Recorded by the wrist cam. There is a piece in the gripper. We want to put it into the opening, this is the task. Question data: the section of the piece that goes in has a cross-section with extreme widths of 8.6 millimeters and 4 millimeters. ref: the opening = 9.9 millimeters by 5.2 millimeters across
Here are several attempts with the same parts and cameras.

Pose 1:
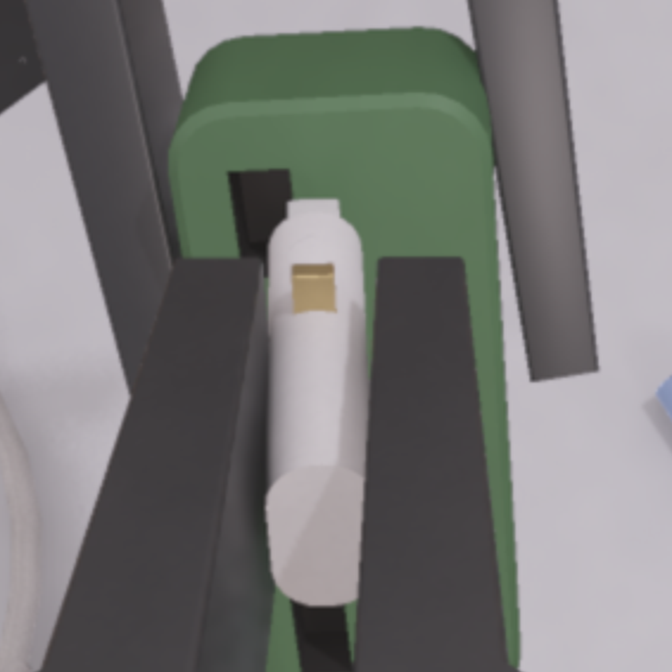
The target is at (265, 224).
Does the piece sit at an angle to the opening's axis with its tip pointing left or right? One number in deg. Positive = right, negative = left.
-5
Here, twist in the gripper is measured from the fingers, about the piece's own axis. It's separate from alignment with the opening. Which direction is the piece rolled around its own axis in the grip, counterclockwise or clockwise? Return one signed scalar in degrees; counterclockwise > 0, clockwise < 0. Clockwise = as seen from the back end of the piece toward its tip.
0
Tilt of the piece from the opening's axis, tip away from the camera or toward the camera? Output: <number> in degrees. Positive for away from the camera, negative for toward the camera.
-4

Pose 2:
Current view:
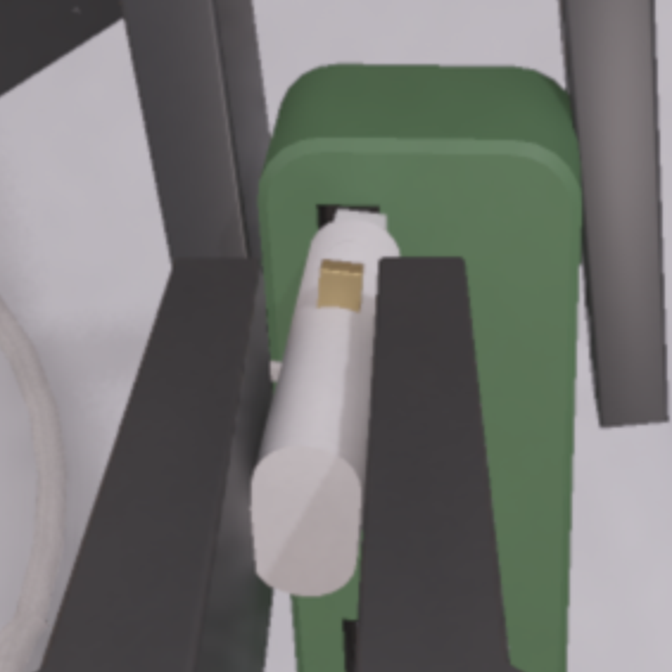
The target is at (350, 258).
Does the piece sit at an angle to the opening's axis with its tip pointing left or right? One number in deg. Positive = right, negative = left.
+1
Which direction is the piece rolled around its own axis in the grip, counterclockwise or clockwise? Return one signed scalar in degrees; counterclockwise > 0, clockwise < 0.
-6

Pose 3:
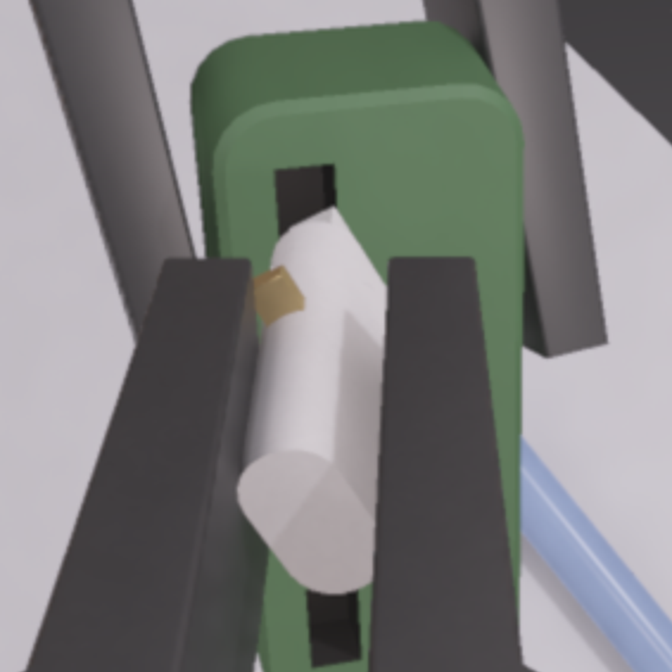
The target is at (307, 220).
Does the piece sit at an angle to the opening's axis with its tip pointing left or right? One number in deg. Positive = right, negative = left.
+13
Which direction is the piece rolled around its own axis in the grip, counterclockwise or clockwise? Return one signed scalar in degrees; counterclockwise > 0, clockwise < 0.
+27

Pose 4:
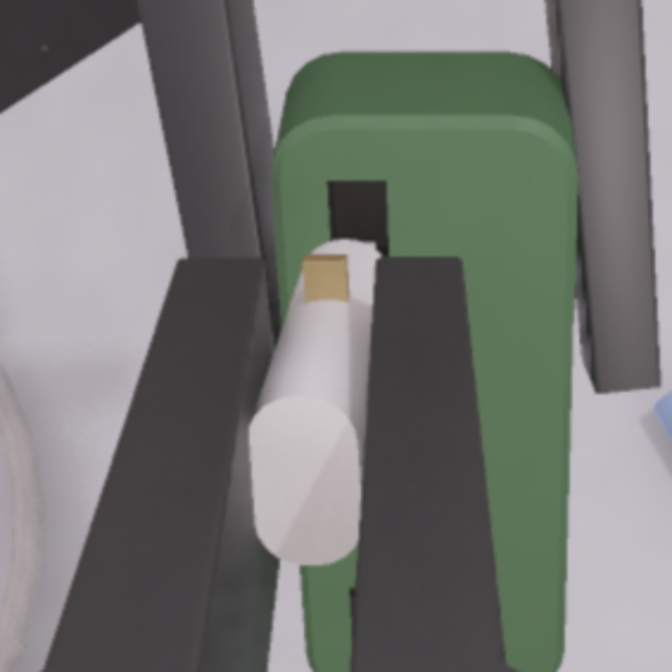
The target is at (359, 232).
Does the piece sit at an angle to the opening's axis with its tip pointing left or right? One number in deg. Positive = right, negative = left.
+3
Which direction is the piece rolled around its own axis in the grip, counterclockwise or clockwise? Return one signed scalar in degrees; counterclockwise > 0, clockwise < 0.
+1
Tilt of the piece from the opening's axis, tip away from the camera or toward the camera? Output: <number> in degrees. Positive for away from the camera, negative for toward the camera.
+8

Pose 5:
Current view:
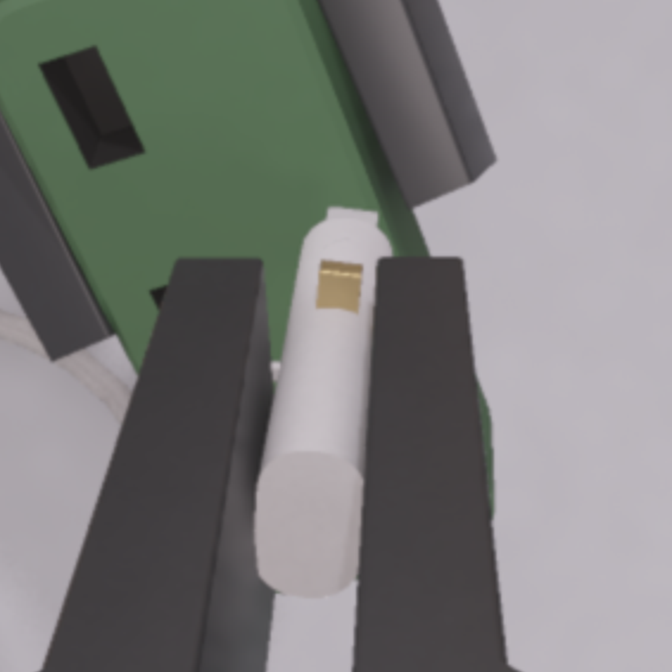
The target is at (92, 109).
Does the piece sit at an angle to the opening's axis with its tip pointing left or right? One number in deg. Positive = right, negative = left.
+2
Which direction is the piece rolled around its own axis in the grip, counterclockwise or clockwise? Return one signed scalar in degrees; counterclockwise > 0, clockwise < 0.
-7
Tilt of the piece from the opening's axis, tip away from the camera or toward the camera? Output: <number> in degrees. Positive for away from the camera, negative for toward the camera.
-1

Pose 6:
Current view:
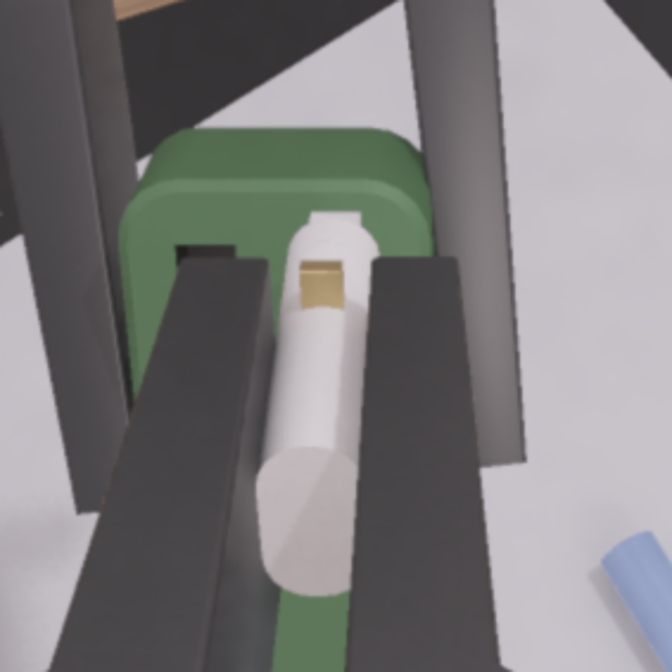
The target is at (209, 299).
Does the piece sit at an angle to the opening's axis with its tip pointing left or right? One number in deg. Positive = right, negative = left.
-3
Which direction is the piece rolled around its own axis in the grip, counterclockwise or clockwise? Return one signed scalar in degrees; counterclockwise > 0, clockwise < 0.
0
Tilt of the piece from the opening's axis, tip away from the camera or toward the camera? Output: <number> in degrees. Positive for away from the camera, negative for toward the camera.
-7
